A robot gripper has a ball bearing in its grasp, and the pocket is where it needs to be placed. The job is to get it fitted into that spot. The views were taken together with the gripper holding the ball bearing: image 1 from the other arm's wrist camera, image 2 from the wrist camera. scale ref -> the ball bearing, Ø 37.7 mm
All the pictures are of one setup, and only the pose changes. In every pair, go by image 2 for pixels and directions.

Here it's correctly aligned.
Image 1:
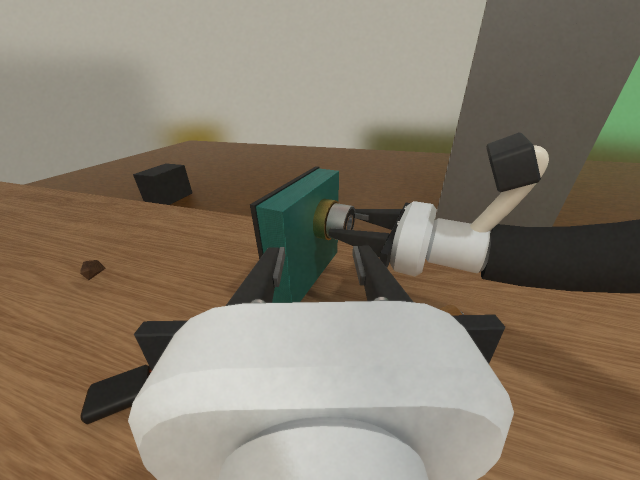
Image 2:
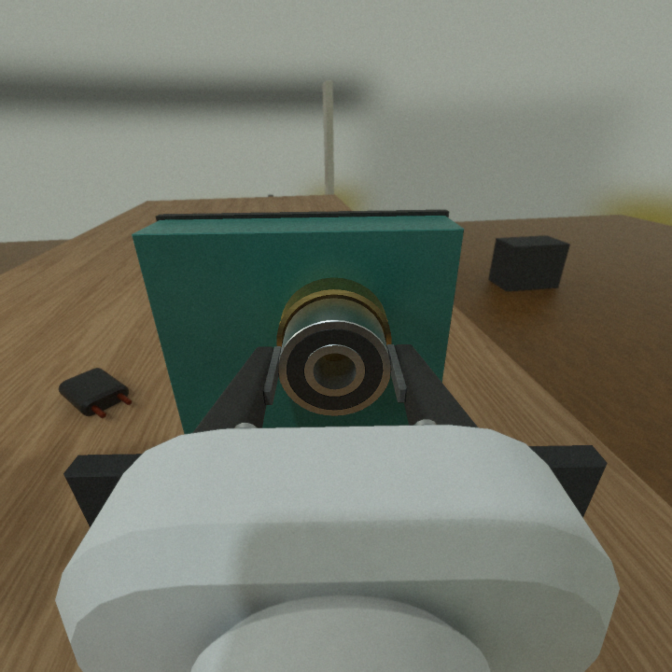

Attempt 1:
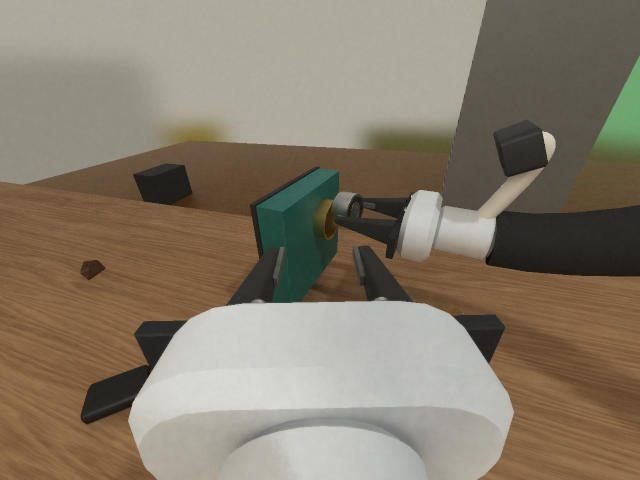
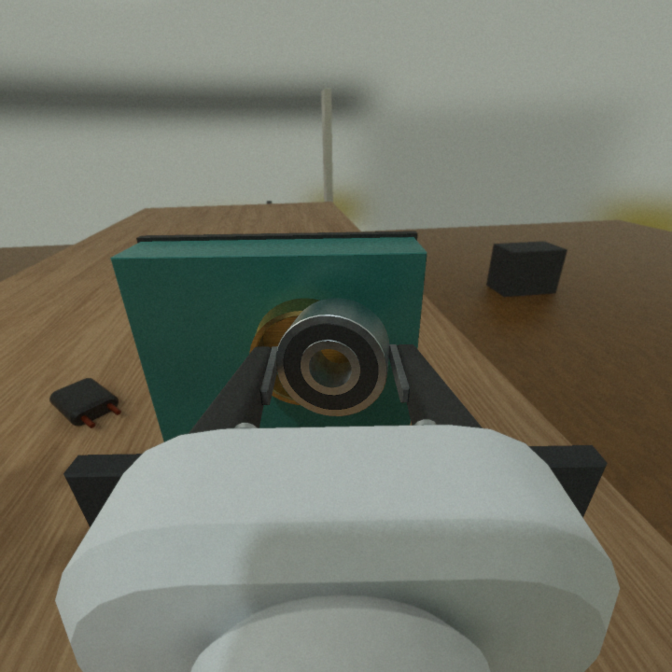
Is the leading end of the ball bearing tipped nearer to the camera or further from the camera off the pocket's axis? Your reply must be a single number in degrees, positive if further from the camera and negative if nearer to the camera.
4

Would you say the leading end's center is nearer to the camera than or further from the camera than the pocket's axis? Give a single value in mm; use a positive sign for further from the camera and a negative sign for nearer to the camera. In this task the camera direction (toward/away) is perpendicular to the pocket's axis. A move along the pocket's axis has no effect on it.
-9

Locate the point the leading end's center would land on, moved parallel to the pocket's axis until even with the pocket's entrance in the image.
(338, 341)

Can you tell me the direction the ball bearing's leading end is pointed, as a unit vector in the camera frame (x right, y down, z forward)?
[0.17, -0.38, 0.91]

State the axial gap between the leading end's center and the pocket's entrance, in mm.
4 mm

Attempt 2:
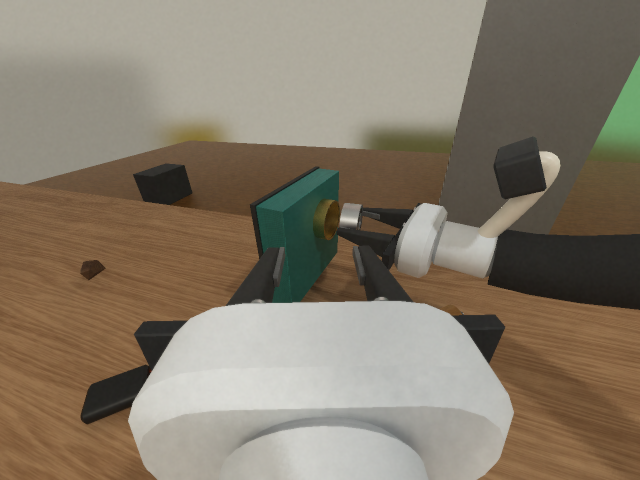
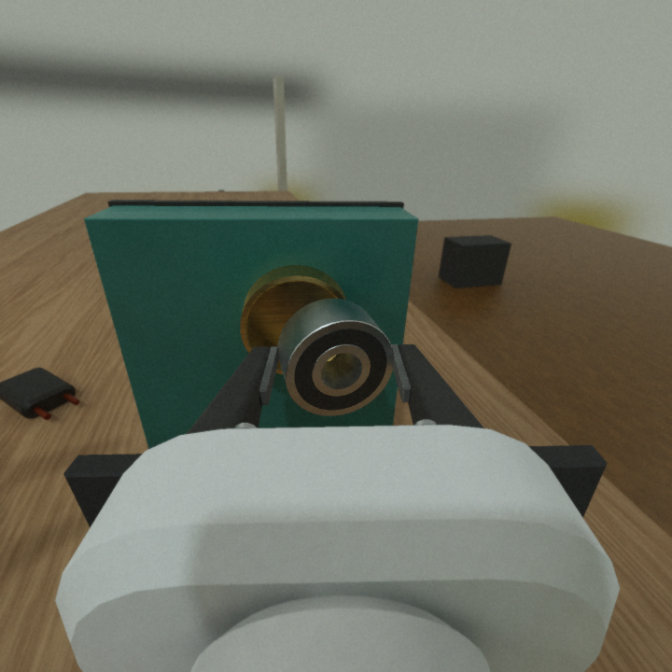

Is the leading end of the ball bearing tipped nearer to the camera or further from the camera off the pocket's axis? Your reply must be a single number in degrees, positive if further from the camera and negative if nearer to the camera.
-1

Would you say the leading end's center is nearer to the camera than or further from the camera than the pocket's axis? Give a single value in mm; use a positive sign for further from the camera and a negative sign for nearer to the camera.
4

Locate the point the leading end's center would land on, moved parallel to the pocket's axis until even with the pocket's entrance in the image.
(325, 334)

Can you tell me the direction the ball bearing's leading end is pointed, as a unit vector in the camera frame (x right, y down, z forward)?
[-0.27, -0.47, 0.84]

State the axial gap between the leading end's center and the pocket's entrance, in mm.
8 mm

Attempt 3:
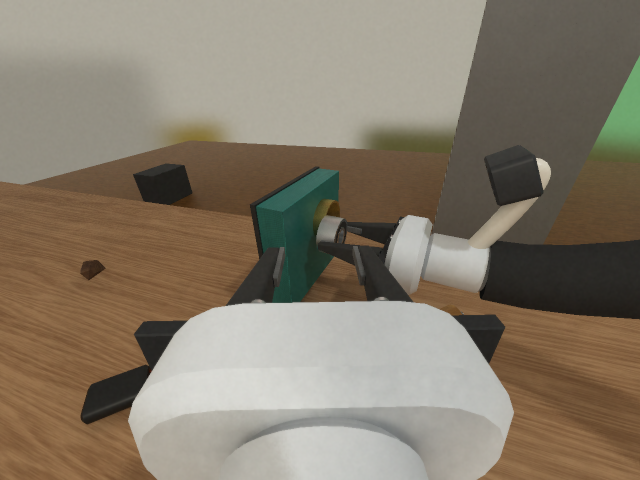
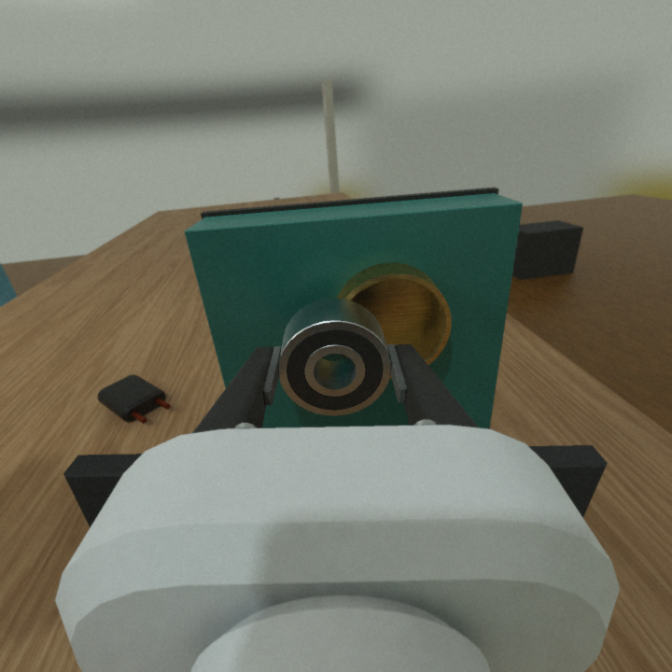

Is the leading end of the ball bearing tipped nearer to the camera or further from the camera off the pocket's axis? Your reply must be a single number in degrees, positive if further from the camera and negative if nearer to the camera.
-1

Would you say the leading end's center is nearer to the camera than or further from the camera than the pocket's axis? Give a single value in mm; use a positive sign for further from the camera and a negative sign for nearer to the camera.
2

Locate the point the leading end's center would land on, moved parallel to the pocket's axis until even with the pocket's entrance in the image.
(333, 344)

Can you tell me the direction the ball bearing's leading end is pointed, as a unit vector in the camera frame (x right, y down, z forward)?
[-0.03, -0.47, 0.88]

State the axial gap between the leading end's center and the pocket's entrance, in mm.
1 mm
